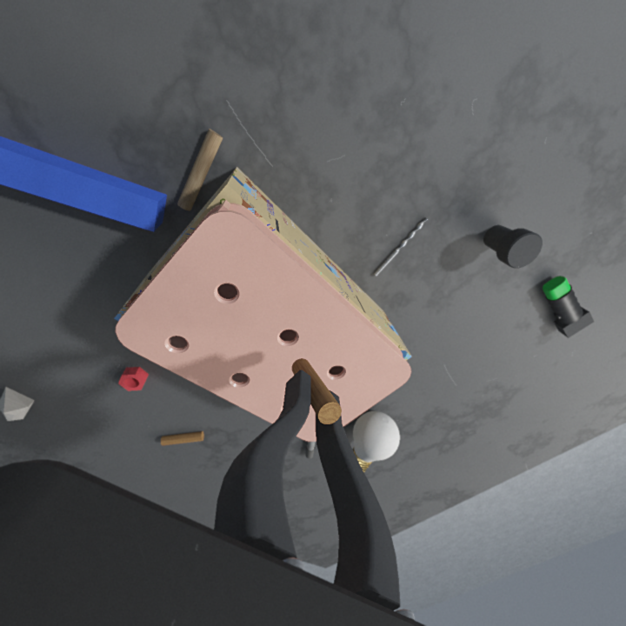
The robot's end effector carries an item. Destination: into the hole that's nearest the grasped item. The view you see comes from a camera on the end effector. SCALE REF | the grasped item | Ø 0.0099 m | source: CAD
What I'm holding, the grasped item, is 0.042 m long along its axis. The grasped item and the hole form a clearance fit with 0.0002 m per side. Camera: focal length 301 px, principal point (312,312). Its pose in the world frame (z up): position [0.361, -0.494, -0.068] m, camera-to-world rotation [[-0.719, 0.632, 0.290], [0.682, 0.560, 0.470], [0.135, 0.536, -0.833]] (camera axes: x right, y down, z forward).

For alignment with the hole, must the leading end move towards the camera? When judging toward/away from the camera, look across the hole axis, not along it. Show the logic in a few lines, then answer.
Leading end at (300,367), hole at (288,337)
Gap along the axis ≈ 24.9 mm
Pushed straight in, it lands at (296,338)
Its miss has a component of 1.7 px away from the camera
Scale that way ≈ 1.35 px/mm
Offset = 1.7 / 1.35 = 1.3 mm
Final answer: Yes
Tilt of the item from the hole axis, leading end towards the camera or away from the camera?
Away
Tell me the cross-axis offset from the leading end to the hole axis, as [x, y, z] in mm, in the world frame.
[2.9, -4.0, 0.0]
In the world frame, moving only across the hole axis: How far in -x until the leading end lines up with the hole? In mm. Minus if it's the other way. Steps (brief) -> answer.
Move right ≈ -4.8 mm, along [-0.77, 0.64, 0.00]
Move away from the camera ≈ -1.3 mm, along [0.64, 0.77, 0.00]
x: -4.8 × -0.77 + -1.3 × 0.64 = 2.9 mm
Final answer: -2.9
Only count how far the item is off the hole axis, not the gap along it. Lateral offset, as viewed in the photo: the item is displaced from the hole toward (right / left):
Right
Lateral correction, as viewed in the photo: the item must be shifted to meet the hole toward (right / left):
Left
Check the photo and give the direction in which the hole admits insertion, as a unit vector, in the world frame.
[0.00, 0.00, -1.00]
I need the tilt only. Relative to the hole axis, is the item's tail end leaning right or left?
Right
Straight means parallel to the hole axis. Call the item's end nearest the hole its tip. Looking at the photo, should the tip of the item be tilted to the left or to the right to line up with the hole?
To the right.
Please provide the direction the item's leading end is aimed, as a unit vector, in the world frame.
[0.32, 0.06, -0.95]
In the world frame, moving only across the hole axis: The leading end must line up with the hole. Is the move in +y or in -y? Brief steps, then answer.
Move right ≈ -4.8 mm, along [-0.77, 0.64, 0.00]
Move away from the camera ≈ -1.3 mm, along [0.64, 0.77, 0.00]
y: -4.8 × 0.64 + -1.3 × 0.77 = -4.1 mm
Final answer: -y
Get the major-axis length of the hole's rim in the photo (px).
18 px
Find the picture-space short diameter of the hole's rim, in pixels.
14 px
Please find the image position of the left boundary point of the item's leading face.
(291,369)
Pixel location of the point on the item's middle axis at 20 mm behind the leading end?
(312,386)
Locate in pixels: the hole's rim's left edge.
(279,338)
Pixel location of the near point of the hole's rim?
(287,330)
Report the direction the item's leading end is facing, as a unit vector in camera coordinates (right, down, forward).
[-0.31, -0.27, 0.91]
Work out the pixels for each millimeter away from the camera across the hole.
1.4
